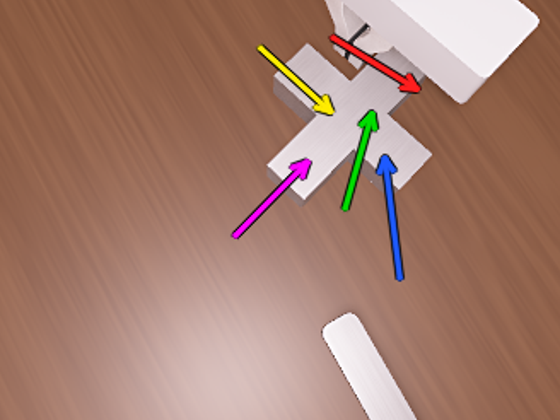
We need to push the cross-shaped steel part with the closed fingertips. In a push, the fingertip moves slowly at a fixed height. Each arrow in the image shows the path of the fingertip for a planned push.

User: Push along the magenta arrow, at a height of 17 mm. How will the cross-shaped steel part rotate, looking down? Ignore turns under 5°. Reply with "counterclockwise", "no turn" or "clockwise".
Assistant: no turn
